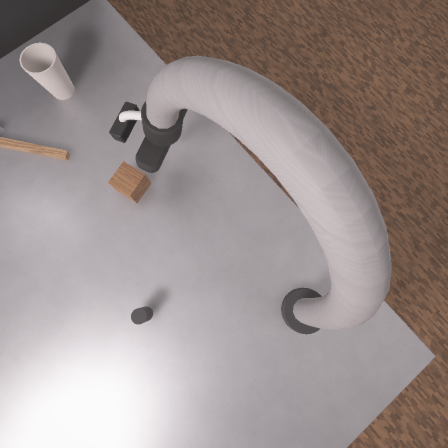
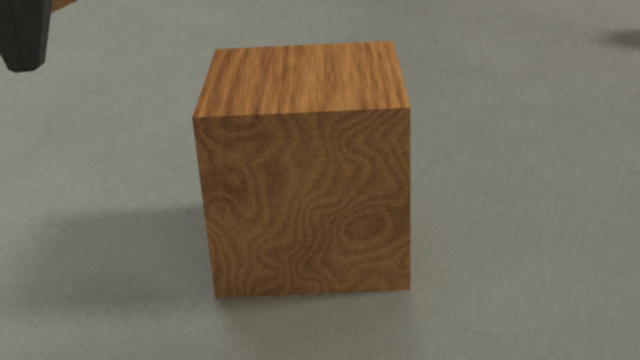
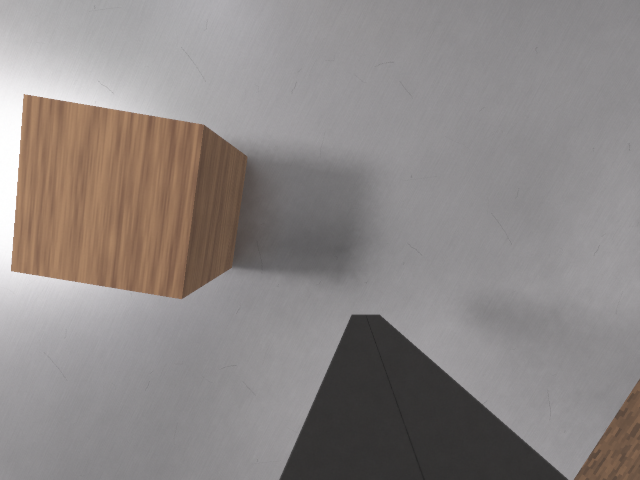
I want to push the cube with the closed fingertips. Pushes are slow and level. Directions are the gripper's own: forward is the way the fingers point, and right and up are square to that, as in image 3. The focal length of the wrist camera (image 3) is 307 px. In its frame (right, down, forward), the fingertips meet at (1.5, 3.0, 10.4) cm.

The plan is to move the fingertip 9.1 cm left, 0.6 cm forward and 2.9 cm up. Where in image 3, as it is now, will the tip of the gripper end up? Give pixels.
(89, 242)

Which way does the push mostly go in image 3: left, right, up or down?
left

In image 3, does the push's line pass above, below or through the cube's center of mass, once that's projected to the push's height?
Below it

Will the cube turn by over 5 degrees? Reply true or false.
true

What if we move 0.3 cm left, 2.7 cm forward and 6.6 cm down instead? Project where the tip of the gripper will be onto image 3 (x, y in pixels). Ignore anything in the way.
(345, 415)

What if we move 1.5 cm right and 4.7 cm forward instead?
(382, 273)

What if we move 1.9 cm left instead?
(308, 328)

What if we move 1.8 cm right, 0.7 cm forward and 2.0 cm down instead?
(406, 363)

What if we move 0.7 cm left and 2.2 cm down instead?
(342, 382)

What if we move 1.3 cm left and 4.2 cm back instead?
(326, 444)
